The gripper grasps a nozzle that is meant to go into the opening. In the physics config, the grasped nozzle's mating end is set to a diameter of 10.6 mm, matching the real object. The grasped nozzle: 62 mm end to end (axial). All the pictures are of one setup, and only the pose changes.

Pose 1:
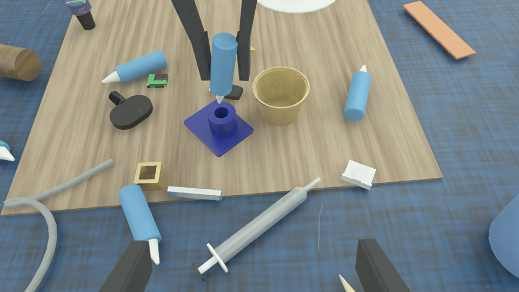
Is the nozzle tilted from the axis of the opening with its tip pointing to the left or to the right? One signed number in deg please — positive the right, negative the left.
-10
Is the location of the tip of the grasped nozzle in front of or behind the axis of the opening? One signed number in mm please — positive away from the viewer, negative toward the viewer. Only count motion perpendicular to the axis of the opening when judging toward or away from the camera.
4.4
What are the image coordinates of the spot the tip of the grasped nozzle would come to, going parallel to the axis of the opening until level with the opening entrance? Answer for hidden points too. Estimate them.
(220, 108)
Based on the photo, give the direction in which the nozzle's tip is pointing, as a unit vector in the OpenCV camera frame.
[-0.15, 0.55, 0.82]

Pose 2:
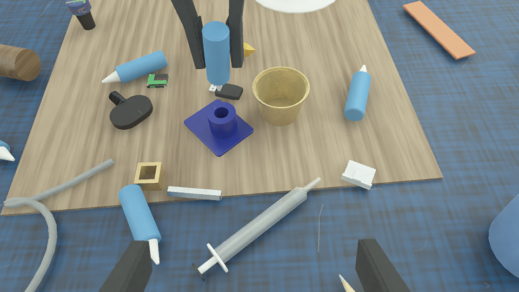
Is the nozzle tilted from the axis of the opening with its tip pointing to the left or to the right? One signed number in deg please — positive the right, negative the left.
-4
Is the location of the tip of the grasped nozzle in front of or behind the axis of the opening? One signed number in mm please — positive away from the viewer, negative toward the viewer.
4.8
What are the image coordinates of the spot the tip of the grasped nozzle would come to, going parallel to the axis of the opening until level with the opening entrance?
(222, 107)
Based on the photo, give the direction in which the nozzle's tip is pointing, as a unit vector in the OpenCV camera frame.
[-0.06, 0.44, 0.89]

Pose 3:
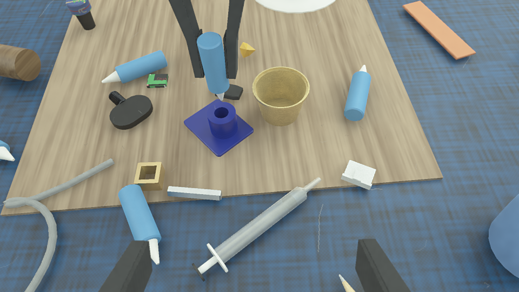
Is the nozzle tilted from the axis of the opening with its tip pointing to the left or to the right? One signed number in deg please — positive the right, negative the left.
1
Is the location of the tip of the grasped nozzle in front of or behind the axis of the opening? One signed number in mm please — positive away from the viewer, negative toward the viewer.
9.2
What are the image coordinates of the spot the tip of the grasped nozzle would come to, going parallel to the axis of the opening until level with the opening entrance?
(222, 103)
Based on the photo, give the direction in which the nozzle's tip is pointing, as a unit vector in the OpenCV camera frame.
[0.05, 0.53, 0.85]
